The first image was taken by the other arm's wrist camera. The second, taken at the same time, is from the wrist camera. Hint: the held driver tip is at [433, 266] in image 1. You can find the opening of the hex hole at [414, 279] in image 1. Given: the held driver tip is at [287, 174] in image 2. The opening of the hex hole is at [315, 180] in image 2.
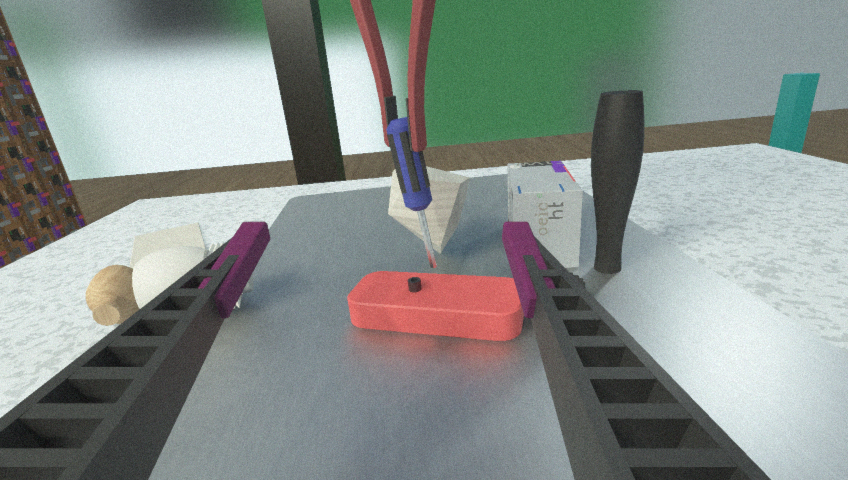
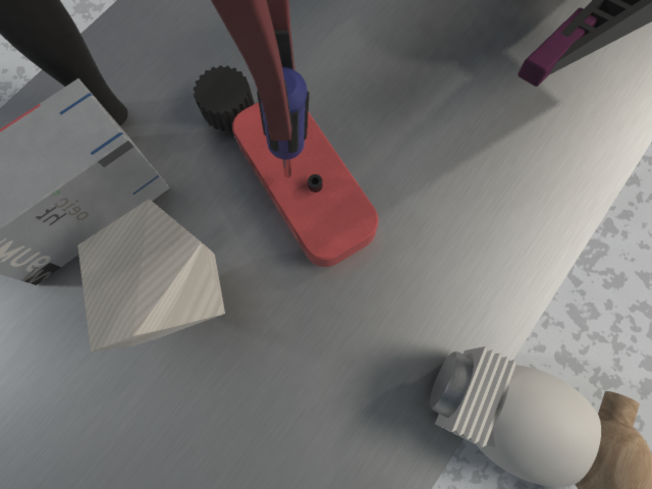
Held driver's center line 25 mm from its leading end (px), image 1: [422, 220]
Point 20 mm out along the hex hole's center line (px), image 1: [410, 242]
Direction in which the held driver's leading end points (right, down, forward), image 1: [0.22, 0.91, 0.35]
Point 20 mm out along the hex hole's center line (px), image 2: [312, 159]
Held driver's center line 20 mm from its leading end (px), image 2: [286, 156]
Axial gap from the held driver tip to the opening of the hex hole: 0.0030 m
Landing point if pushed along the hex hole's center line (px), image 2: [288, 177]
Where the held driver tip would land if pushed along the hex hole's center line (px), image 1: [434, 272]
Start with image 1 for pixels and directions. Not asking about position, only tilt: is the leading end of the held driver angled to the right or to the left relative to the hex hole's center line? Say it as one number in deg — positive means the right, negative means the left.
8
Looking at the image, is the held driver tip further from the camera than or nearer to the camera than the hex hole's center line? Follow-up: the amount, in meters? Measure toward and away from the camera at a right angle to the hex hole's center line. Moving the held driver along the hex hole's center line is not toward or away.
Further, 0.0062 m
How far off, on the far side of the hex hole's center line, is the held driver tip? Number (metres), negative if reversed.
0.0062
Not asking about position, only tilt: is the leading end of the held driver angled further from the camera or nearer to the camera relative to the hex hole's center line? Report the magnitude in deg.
Nearer, 1°
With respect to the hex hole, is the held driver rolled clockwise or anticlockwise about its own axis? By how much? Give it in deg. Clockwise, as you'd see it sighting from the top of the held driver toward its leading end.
Unclear from this view: probably between 31° clockwise and 1° clockwise. A closer look or another angle would help.
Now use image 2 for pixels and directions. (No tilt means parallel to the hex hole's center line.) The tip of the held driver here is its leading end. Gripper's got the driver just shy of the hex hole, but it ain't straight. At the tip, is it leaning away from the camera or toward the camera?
Away
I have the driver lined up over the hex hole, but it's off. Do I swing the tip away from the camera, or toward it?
Toward the camera.
